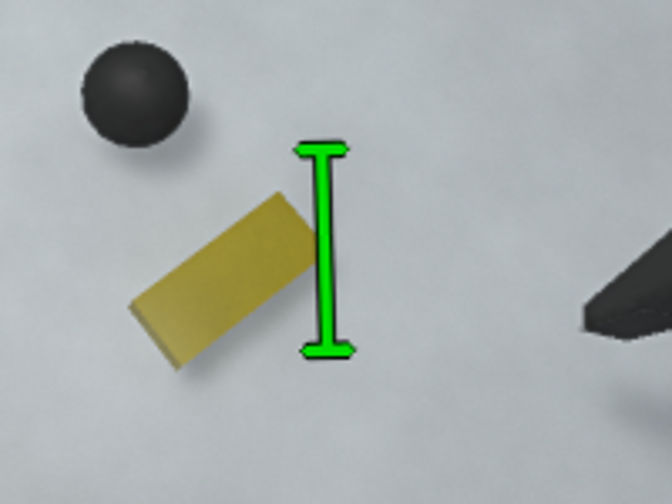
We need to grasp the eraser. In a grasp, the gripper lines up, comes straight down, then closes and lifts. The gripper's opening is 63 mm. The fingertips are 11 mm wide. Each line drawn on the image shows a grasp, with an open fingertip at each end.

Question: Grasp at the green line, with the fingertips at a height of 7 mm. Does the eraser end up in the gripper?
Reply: No.
